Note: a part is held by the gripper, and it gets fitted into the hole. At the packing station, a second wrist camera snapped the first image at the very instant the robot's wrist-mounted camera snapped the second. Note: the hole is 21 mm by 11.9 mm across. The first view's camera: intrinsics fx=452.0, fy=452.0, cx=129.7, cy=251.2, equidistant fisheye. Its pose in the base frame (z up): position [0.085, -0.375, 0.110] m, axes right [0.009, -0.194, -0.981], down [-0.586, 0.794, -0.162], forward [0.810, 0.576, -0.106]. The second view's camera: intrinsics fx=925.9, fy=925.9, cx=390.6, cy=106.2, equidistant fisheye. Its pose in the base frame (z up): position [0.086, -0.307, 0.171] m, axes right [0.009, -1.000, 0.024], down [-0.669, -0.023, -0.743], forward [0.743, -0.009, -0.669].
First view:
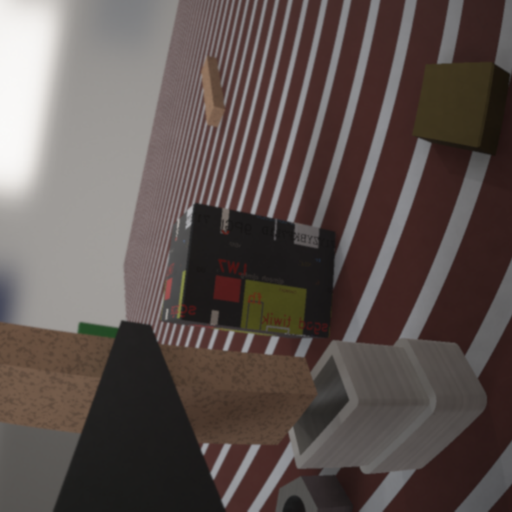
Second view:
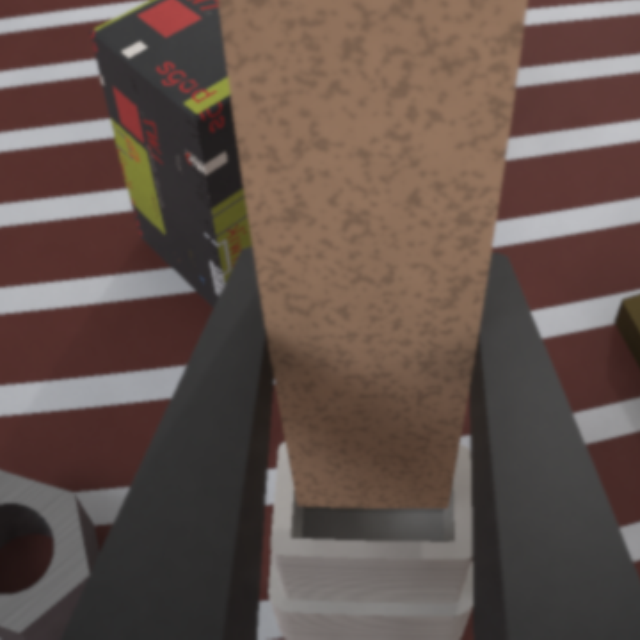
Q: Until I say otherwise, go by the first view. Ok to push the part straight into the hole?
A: Yes. It's lined up and straight, so push it straight in.
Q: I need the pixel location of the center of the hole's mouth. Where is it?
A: [316, 407]
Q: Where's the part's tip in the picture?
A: [291, 402]
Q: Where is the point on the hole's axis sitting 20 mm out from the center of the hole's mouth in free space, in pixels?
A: [230, 402]
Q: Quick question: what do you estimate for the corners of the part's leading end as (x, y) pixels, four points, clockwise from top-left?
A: [304, 357], [317, 394], [277, 444], [269, 409]
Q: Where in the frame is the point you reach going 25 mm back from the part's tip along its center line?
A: [176, 396]
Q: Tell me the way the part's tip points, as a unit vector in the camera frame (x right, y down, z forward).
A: [0.98, 0.15, 0.11]
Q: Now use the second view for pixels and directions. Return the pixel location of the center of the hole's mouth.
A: [373, 499]
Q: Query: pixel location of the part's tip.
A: [373, 474]
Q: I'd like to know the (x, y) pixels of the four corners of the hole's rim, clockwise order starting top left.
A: [296, 457], [452, 460], [455, 541], [290, 538]
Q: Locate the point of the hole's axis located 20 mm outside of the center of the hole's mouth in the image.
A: [375, 429]
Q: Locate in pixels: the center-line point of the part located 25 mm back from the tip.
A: [373, 375]
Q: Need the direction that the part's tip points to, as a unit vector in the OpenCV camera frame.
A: [-0.01, 0.73, 0.68]
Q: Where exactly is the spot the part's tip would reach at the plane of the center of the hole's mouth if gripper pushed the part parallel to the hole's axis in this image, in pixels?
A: [373, 493]
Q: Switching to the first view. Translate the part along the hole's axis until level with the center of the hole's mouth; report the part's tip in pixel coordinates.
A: [315, 404]
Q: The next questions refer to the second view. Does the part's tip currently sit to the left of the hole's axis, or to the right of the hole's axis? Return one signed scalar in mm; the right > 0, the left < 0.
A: -0.1
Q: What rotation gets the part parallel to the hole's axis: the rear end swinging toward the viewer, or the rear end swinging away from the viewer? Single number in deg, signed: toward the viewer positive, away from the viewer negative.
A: -1
